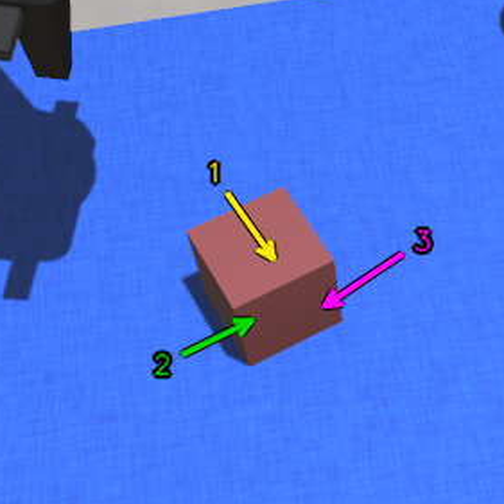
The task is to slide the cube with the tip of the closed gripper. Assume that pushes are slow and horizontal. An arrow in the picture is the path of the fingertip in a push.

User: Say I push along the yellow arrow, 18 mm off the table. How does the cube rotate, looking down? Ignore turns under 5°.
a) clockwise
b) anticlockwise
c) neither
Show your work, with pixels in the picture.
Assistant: The push goes from [227, 194] to [272, 257].
In the picture, it goes mostly down.
The center of mass is at [266, 277]. Projected to the push's height, it's at [268, 285].
The push's line passes right of the center of mass.
Pushing down, right of the center of mass, turns it clockwise.
Answer: a
